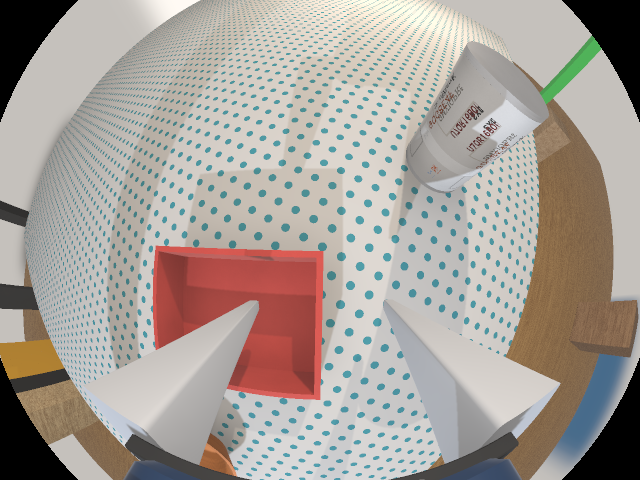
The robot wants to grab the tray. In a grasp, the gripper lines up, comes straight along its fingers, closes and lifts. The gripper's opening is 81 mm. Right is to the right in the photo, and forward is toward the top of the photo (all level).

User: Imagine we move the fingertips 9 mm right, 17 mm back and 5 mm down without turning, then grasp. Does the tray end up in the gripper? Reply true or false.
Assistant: true

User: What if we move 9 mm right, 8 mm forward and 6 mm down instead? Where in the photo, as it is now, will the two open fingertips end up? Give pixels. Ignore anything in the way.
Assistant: (274, 291) and (393, 289)

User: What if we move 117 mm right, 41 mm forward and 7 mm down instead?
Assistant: (425, 243) and (497, 242)
